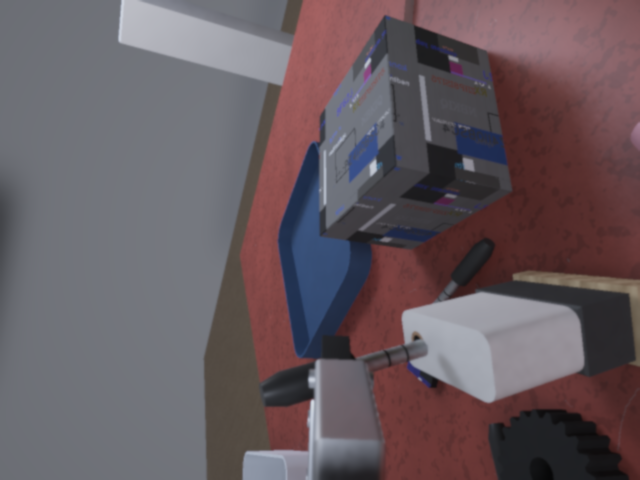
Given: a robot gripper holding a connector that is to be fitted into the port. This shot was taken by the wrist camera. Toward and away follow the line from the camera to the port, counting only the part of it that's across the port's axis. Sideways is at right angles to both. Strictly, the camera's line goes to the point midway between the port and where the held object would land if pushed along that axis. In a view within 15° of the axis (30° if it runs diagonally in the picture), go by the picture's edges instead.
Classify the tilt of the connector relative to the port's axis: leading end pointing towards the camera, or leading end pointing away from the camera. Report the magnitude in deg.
1 degree towards

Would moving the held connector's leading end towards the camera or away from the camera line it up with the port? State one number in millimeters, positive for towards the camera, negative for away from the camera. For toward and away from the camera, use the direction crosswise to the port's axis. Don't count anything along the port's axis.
-10

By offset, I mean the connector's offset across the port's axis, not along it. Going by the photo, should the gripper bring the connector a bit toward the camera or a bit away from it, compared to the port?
A bit away from the camera, 10 mm.
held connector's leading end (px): (425, 347)
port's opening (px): (418, 343)
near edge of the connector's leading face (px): (428, 346)
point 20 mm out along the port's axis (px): (373, 355)
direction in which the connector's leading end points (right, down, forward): [0.93, -0.17, 0.34]

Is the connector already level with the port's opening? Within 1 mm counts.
no
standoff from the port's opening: 3 mm
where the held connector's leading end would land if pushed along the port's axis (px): (432, 345)
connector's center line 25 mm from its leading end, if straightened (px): (366, 363)
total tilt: 1 degree
